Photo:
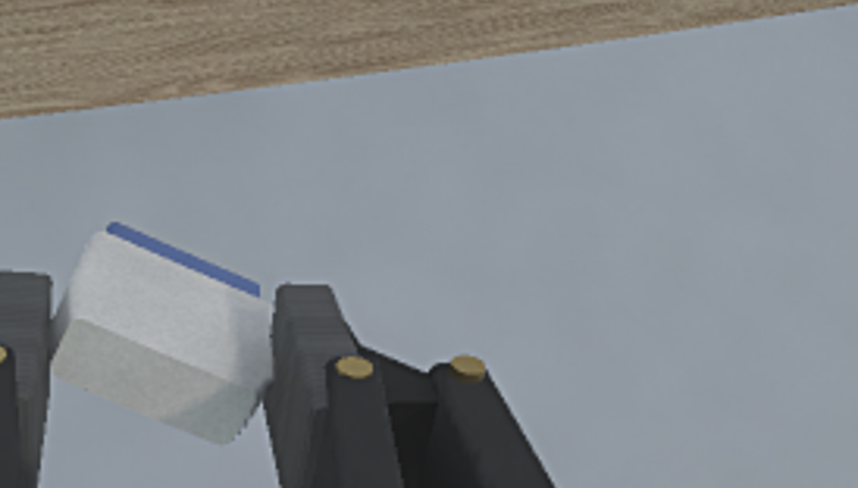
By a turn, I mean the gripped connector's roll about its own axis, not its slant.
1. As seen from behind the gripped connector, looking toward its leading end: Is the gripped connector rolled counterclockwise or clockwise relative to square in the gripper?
Clockwise
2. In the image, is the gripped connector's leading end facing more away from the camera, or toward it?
Away
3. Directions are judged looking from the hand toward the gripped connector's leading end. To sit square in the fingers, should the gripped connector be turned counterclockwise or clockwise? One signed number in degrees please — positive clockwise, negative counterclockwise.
-20
